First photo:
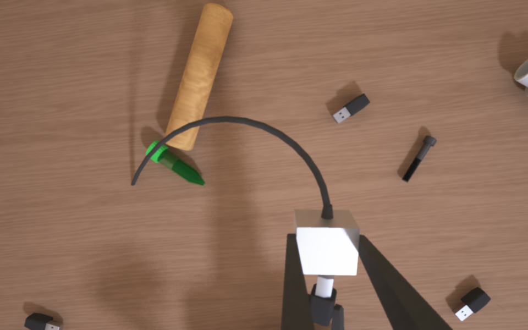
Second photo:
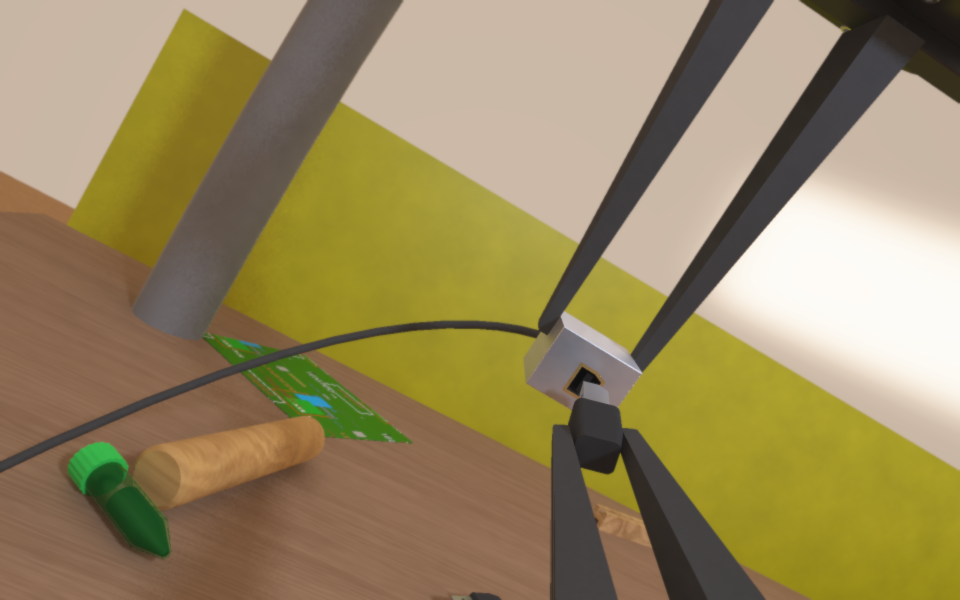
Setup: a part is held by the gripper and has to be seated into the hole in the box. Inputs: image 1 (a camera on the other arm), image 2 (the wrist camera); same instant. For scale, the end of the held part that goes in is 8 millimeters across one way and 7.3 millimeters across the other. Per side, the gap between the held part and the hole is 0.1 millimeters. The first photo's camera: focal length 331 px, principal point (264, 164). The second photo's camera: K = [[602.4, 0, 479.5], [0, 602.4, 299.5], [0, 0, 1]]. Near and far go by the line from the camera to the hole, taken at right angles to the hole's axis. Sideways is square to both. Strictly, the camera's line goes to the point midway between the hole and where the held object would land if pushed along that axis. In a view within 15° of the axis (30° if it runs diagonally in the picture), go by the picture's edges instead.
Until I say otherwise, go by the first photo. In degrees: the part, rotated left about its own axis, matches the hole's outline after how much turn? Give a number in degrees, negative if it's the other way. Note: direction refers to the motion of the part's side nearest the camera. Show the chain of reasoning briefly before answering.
Across its leading end, its midline runs from (319, 271) to (334, 275)
Matched to the hole, that would run from (319, 272) to (334, 273)
So it's rolled about 19° left
So: -19
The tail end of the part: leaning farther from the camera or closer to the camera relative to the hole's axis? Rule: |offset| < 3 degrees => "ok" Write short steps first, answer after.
Leading end at (327, 273)
20 mm back along its center line: (322, 303)
If it were straight, that would be at (324, 308)
The difference has a component of 3.4 px farther from the camera
At about 1.29 px/mm, that's 3.4 / 1.29 = 2.6 mm
Its tail end leans asin(2.6 / 20) = 7° that way, so its leading end points closer to the camera
So: farther
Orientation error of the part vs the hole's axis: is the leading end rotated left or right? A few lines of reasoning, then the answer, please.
Leading end at (327, 273)
20 mm back along its center line: (322, 303)
If it were straight, that would be at (324, 308)
The difference has a component of 3.0 px left
At about 2.02 px/mm, that's 3.0 / 2.02 = 1.5 mm
Its tail end leans asin(1.5 / 20) = 4° that way, so its leading end points right
So: right
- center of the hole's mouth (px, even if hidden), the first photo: (324, 261)
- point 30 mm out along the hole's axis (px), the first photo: (321, 313)
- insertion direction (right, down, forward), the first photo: [0.01, -0.97, -0.26]
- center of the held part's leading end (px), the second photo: (592, 396)
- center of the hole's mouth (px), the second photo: (585, 384)
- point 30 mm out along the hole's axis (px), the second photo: (601, 428)
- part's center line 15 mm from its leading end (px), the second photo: (594, 423)
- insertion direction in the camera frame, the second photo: [0.04, -0.23, 0.97]
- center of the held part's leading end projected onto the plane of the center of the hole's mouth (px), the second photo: (589, 387)
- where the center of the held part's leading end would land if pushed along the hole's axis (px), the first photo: (327, 260)
